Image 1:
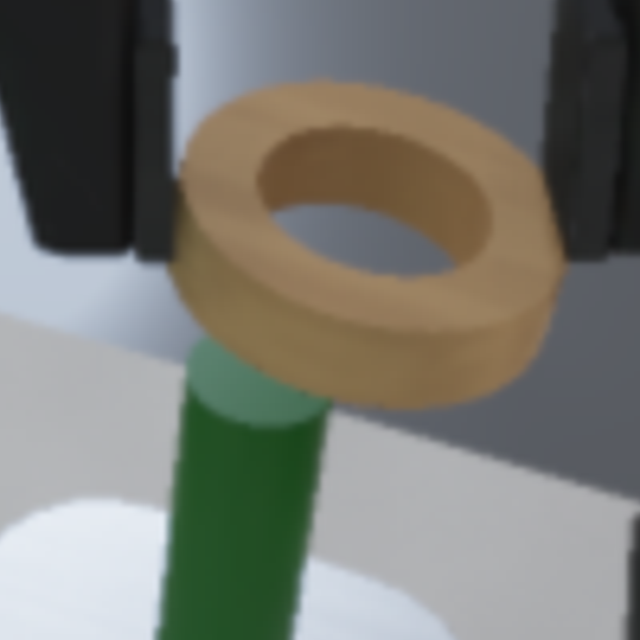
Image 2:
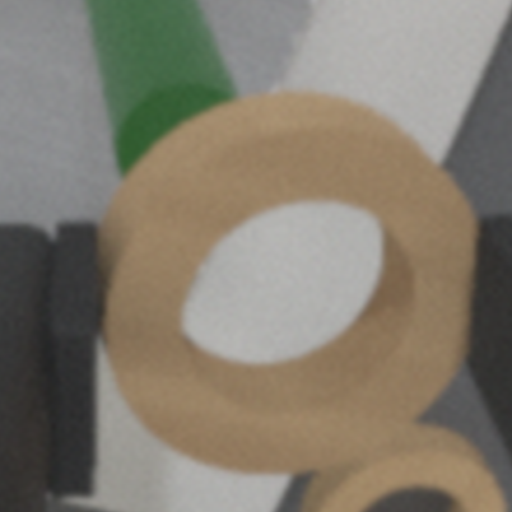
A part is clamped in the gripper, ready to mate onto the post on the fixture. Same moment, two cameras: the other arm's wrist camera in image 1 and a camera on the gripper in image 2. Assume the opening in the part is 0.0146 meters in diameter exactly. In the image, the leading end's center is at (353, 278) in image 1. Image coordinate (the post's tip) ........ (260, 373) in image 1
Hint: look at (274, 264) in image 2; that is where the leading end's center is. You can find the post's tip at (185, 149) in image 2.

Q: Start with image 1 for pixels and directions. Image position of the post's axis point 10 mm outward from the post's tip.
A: (276, 257)
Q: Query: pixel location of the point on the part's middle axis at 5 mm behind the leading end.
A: (370, 216)
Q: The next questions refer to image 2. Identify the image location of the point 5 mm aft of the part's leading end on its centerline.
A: (295, 300)
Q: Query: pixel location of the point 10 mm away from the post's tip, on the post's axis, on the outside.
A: (204, 209)
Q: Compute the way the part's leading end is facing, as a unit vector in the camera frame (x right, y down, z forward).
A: [-0.16, -0.25, 0.96]
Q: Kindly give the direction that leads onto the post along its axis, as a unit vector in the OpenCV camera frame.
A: [-0.07, -0.25, 0.97]
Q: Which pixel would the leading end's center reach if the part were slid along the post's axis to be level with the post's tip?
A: (247, 192)
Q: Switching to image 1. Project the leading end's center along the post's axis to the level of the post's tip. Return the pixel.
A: (331, 413)
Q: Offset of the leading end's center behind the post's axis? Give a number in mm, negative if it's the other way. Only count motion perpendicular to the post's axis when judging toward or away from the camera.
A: -2.7
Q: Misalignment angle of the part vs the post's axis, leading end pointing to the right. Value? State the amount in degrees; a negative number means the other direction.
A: -5.0
